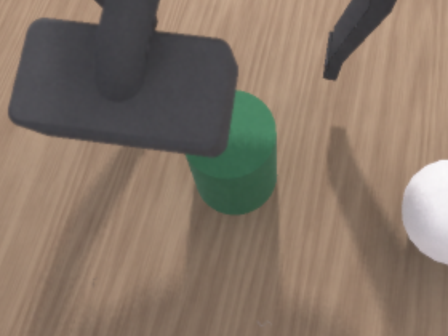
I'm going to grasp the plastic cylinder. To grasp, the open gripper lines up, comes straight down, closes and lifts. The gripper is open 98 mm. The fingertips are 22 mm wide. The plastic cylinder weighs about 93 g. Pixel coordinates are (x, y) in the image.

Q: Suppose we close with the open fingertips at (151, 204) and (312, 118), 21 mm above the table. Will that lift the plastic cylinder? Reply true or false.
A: true
